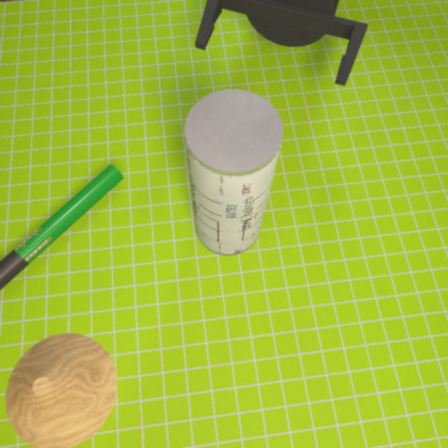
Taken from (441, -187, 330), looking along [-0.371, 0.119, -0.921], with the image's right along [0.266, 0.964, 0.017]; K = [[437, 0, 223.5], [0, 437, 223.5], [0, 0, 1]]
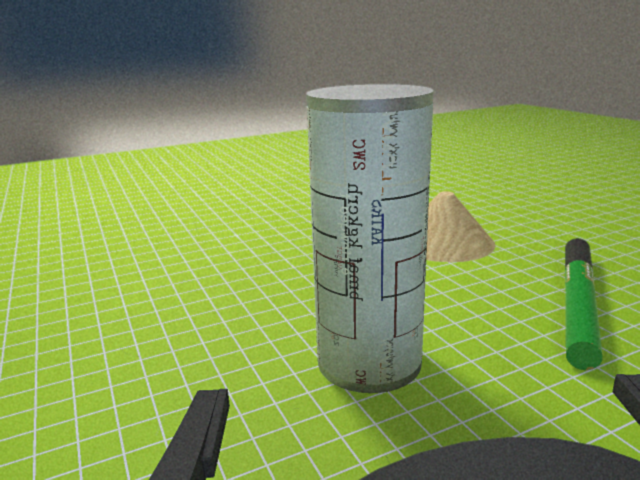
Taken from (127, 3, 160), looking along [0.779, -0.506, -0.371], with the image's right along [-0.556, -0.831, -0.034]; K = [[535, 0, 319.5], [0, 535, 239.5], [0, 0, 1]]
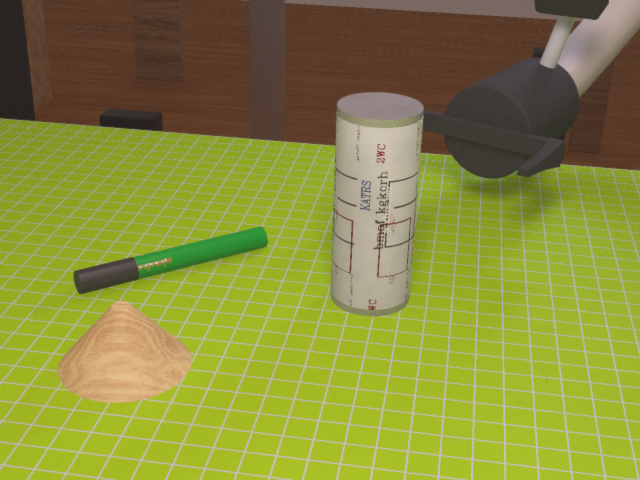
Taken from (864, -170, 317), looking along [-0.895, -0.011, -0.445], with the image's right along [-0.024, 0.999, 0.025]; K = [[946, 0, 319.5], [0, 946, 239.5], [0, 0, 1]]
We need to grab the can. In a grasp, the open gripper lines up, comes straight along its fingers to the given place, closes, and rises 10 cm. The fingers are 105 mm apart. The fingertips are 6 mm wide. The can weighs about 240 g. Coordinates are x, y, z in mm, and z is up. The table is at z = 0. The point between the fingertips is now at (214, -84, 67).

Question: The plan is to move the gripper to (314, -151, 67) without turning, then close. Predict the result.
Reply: It's held firmly, and lifts cleanly.

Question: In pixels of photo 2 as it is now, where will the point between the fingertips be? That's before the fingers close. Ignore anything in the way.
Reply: (378, 232)

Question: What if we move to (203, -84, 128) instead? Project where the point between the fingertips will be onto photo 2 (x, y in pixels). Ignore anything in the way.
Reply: (469, 181)

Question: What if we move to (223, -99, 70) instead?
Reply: (437, 347)

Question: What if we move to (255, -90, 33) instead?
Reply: (351, 403)
